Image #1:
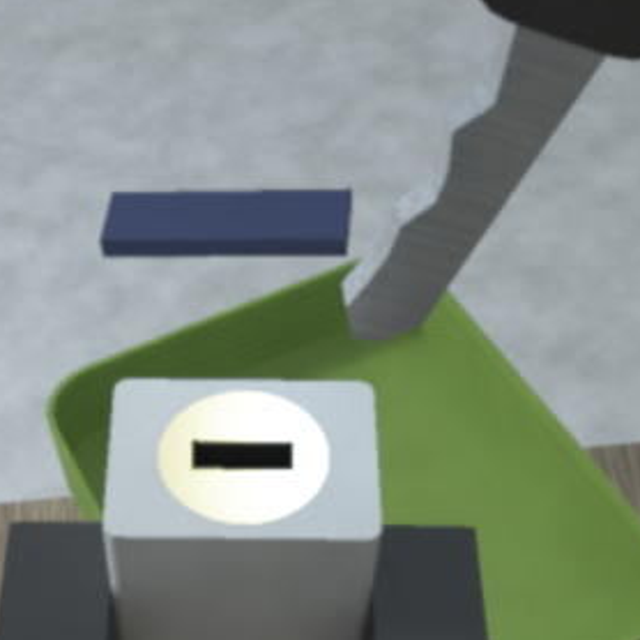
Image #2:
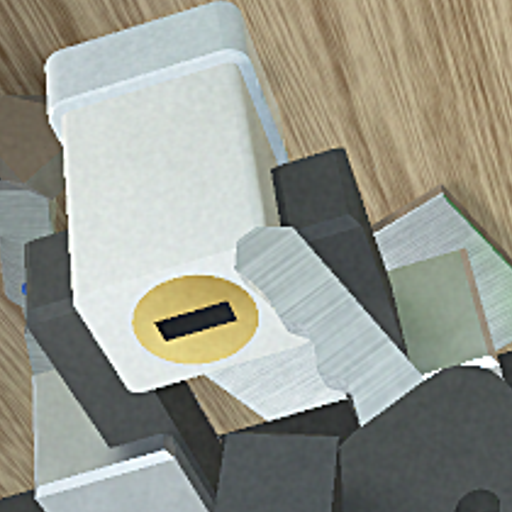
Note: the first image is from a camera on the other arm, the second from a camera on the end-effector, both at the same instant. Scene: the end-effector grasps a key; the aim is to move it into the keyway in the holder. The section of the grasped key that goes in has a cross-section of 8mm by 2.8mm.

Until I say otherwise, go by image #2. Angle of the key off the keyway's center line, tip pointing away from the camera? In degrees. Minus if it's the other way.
6
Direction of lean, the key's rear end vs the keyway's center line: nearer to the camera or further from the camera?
nearer
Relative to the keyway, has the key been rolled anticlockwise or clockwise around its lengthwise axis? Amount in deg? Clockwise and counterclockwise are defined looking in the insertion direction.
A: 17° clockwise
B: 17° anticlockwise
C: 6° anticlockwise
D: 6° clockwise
C
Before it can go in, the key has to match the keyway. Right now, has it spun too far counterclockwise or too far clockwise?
counterclockwise
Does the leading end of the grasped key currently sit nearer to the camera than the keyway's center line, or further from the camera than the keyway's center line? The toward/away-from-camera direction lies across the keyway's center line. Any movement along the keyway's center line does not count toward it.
nearer
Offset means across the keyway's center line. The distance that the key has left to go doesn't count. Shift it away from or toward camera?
Away
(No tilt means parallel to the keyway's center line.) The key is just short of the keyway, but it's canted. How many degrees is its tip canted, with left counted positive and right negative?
+21°
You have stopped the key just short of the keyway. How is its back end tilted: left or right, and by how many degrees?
Right, 21°
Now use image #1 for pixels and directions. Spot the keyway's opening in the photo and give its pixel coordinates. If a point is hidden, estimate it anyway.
(242, 455)
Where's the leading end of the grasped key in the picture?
(362, 327)
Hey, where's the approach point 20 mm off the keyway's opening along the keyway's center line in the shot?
(245, 264)
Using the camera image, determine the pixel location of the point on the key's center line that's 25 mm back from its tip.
(520, 78)
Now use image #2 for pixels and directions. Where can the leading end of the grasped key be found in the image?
(252, 242)
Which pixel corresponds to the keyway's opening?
(196, 321)
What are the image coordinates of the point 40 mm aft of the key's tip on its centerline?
(458, 490)
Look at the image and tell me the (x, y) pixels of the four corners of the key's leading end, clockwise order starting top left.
(236, 241), (255, 227), (266, 244), (248, 258)
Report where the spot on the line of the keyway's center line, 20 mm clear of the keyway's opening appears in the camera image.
(214, 460)
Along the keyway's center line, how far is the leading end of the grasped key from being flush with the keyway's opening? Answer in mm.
3 mm
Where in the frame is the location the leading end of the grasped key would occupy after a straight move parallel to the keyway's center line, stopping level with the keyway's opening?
(248, 220)
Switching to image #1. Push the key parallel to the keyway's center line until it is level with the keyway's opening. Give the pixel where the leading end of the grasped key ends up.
(358, 355)
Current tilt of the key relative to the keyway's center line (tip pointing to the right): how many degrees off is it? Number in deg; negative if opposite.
-21
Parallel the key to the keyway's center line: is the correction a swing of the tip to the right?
yes
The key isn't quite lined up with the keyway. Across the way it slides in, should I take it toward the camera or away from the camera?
toward
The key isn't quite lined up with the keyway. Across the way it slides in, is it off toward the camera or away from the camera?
away
